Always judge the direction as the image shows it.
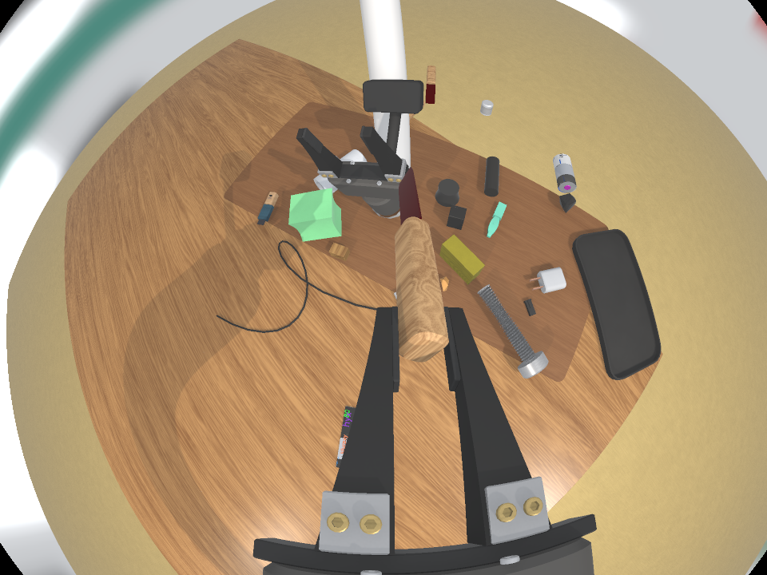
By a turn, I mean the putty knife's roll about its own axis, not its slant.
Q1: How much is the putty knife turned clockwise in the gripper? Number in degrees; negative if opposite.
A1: 27

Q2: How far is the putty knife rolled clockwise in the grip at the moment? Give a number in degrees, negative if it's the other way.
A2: 27

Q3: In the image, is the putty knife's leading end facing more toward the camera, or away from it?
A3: Away
